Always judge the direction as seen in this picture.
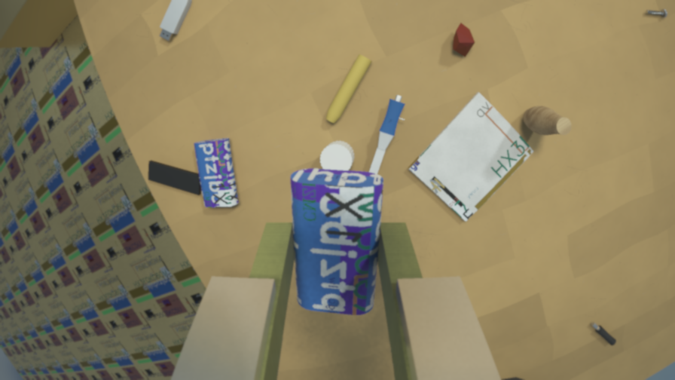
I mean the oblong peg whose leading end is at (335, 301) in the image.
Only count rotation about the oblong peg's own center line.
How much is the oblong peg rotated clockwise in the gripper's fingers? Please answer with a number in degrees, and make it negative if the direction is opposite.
9
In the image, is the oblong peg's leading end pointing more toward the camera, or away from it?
Away
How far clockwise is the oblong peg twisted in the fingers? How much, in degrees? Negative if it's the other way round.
9
